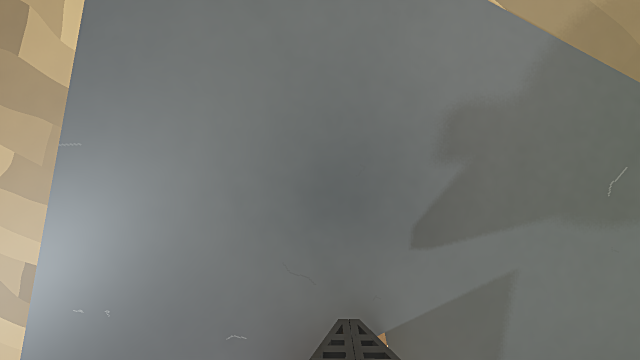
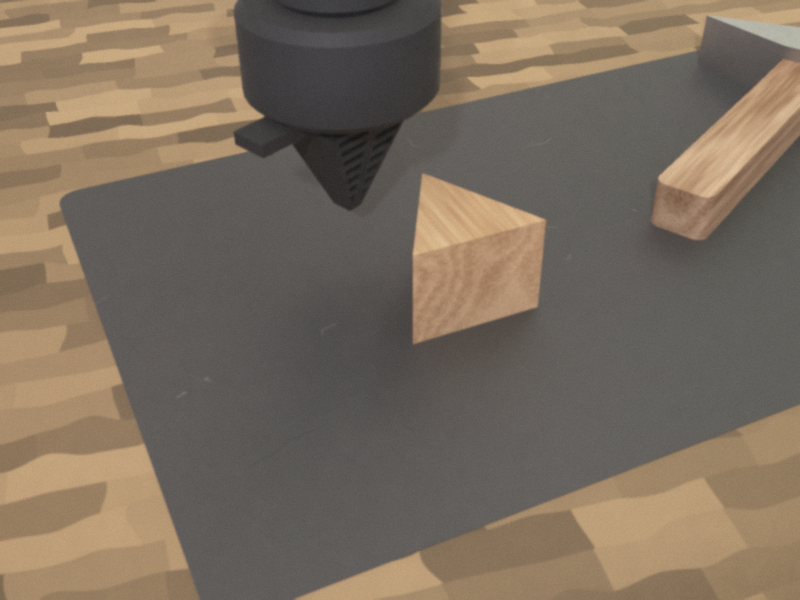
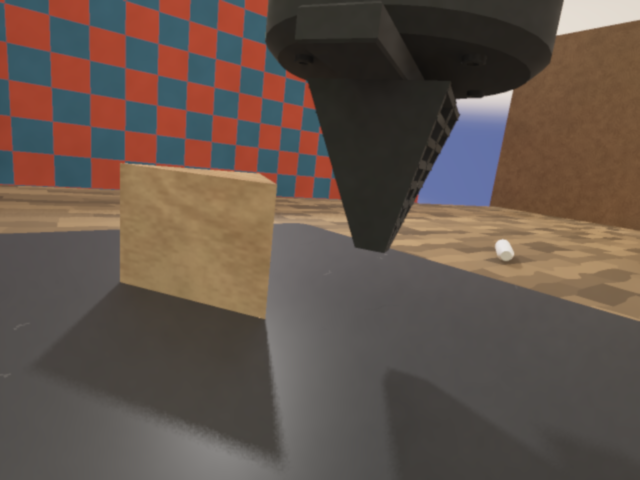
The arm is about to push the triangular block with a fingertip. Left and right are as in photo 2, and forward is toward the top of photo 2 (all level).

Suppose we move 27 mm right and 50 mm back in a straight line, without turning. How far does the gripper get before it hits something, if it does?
About 31 mm
